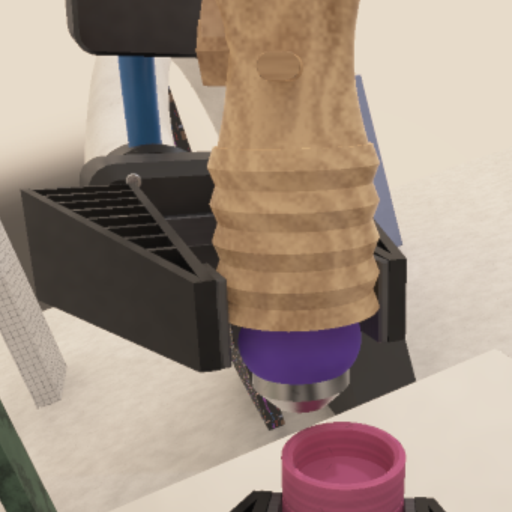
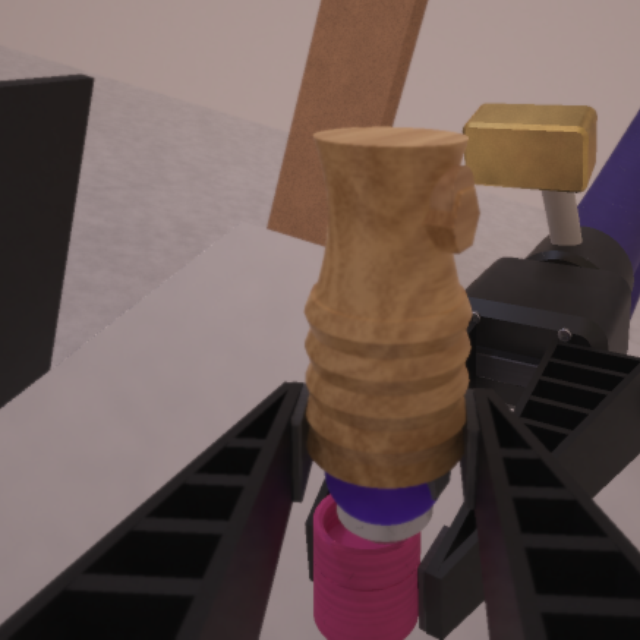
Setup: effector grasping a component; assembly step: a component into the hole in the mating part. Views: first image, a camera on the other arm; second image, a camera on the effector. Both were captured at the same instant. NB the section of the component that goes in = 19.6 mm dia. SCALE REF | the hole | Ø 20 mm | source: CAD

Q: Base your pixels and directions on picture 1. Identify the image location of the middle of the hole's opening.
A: [343, 451]
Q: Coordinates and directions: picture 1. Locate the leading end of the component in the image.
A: [301, 401]
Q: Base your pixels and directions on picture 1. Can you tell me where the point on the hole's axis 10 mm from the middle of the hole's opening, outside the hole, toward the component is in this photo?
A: [343, 405]
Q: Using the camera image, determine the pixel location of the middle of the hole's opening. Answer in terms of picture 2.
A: [367, 515]
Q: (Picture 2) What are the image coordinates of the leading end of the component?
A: [384, 525]
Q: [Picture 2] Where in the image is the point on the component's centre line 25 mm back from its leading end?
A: [386, 415]
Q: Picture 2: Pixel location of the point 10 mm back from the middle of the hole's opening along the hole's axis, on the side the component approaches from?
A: [368, 474]
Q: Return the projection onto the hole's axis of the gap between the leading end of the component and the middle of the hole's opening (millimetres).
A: 6
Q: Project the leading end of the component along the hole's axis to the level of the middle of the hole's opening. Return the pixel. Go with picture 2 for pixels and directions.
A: [384, 552]
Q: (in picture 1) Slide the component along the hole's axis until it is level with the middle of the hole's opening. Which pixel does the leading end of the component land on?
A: [302, 428]
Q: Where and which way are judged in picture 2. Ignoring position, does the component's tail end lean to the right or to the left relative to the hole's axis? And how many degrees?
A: 0 degrees
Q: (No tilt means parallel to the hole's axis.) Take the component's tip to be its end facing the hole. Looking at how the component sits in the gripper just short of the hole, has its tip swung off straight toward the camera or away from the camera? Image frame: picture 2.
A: Its tip has swung 3° away from the camera.
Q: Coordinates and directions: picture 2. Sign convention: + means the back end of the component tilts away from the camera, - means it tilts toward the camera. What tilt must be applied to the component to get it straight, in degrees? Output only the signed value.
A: +3
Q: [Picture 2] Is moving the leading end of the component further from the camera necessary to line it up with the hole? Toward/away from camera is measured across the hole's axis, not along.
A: Yes
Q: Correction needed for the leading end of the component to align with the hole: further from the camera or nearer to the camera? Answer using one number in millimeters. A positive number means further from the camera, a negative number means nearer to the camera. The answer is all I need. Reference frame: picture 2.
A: +12
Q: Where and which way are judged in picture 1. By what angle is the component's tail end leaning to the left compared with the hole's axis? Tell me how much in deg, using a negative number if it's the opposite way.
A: +1
